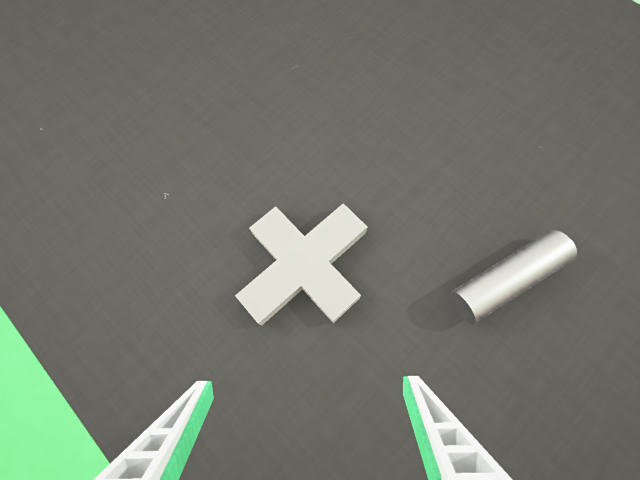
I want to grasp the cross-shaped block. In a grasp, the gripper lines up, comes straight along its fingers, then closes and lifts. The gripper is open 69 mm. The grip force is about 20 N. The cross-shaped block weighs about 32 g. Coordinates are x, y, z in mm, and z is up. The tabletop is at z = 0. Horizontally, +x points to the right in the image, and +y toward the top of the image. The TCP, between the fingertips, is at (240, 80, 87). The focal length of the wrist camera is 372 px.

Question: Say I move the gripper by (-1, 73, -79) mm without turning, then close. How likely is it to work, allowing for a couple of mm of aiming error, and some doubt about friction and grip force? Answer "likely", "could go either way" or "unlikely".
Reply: could go either way

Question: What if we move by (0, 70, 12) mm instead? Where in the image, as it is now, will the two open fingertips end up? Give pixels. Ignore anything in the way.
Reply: (220, 200) and (394, 194)

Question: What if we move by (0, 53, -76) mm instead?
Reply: (259, 289) and (374, 286)

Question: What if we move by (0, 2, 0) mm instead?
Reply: (213, 383) and (402, 379)

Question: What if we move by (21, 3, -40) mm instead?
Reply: (283, 378) and (432, 375)

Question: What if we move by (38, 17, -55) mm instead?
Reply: (320, 348) and (455, 344)

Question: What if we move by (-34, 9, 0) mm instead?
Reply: (124, 364) and (308, 359)
